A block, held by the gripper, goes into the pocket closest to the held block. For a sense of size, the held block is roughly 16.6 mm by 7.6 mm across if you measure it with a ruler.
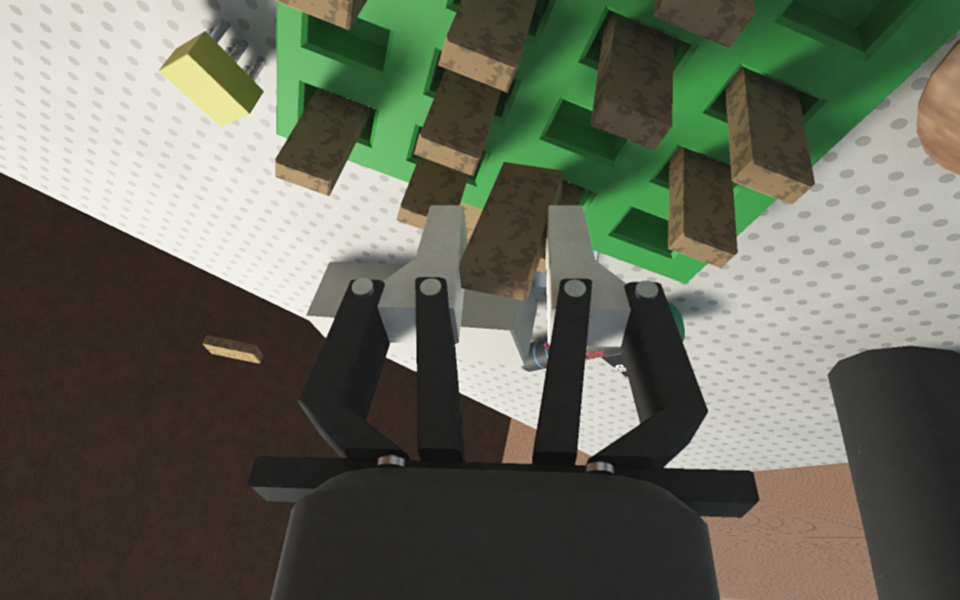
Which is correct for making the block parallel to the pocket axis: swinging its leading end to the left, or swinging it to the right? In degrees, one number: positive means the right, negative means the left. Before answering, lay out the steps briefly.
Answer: Leading end at (533, 175)
30 mm back along its center line: (505, 249)
If it were straight, that would be at (515, 257)
The difference has a component of 10.9 px to the left
At about 4.03 px/mm, that's 10.9 / 4.03 = 2.7 mm
Its tail end leans asin(2.7 / 30) = 5° that way, so its leading end points to the right
So: -5

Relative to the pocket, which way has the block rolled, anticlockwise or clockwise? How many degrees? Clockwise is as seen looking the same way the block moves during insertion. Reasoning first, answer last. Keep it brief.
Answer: Across its leading end, its midline runs from (506, 171) to (560, 179)
Matched to the pocket, that would run from (508, 164) to (558, 187)
So it's rolled about 20° anticlockwise
So: 20 deg anticlockwise

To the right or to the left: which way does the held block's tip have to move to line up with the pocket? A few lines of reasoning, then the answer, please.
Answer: Leading end at (533, 175), pocket at (589, 134)
Gap along the axis ≈ 21.1 mm
Pushed straight in, it lands at (543, 127)
Its miss has a component of 45.8 px to the left
Scale that way ≈ 3.37 px/mm
Offset = 45.8 / 3.37 = 13.6 mm
So: right

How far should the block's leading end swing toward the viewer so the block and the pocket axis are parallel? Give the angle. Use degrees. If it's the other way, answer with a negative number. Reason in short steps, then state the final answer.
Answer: Leading end at (533, 175)
30 mm back along its center line: (505, 249)
If it were straight, that would be at (515, 257)
The difference has a component of 5.3 px toward the viewer
At about 2.58 px/mm, that's 5.3 / 2.58 = 2.1 mm
Its tail end leans asin(2.1 / 30) = 4° that way, so its leading end points away from the viewer
So: 4

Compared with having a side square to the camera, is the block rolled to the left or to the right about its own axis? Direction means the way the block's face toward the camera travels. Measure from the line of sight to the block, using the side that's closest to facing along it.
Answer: left
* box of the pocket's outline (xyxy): [544, 101, 635, 164]
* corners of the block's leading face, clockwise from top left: (506, 162), (561, 170), (559, 188), (506, 180)
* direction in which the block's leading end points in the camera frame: [0.28, -0.73, 0.62]
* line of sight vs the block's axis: 39 deg
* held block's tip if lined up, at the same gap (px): (581, 183)
